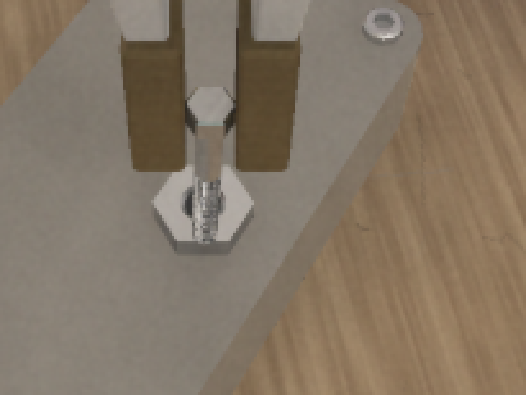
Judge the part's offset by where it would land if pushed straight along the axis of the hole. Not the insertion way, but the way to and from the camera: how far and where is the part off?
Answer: 5.1 mm too close to the camera

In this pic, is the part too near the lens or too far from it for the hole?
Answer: Too near

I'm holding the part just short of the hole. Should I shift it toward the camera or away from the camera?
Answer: I should shift it away from the camera.
